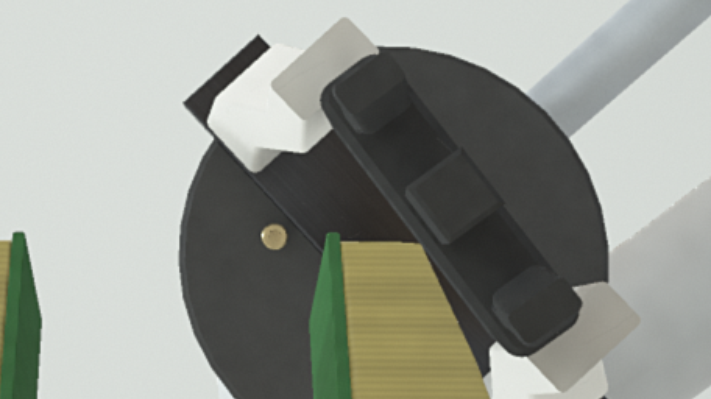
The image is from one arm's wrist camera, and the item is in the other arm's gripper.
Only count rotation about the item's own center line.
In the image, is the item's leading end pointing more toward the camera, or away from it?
Toward
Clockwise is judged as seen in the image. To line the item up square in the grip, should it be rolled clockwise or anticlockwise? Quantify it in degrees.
Anticlockwise, 6°
